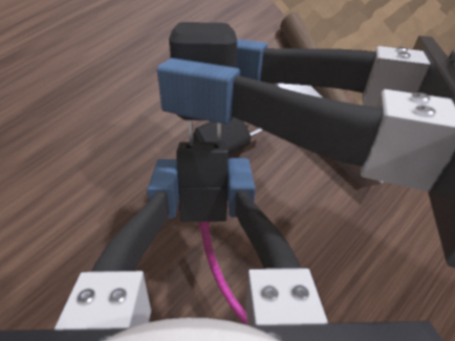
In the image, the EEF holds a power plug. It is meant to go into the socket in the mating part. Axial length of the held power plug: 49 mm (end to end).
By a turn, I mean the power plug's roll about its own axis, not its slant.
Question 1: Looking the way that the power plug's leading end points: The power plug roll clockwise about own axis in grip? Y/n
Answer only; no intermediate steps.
No

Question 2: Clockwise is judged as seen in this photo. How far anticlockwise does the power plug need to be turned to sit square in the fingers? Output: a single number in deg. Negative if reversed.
-23.6

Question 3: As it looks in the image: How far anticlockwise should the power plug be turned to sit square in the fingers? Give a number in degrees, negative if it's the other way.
-23.6

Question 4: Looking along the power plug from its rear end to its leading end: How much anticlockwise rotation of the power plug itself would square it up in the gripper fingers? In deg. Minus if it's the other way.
-23.6
